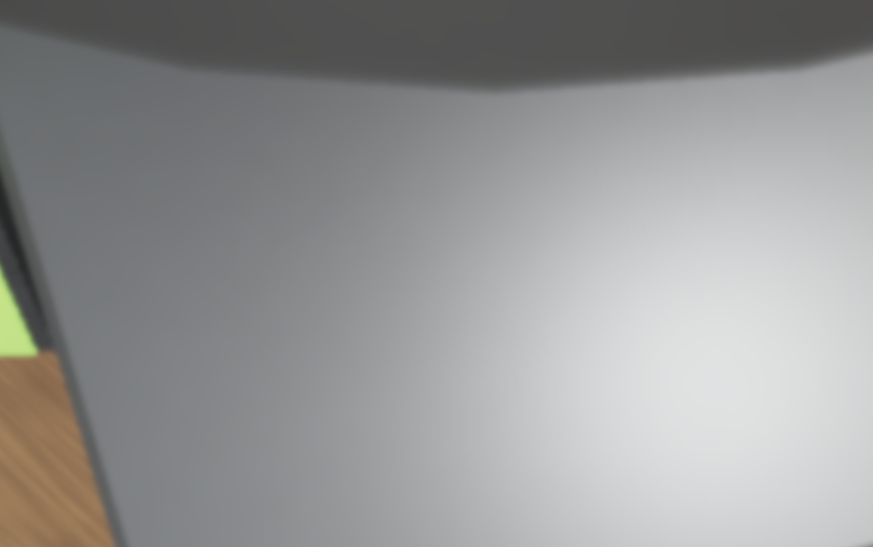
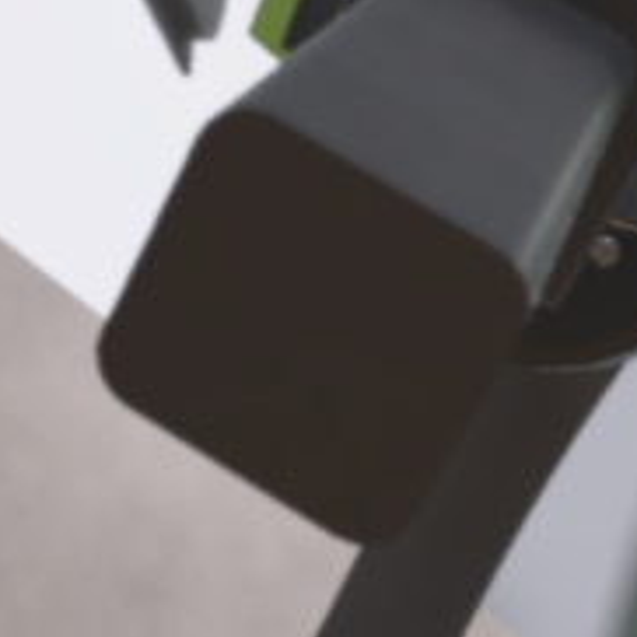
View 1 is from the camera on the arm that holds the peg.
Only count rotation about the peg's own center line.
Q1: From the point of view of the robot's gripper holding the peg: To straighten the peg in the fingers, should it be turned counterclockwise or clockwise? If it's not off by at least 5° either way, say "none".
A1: clockwise

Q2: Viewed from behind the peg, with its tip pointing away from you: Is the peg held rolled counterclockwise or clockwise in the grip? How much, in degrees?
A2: counterclockwise, 15.4°

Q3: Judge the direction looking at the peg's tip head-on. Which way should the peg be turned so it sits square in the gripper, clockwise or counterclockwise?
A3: counterclockwise
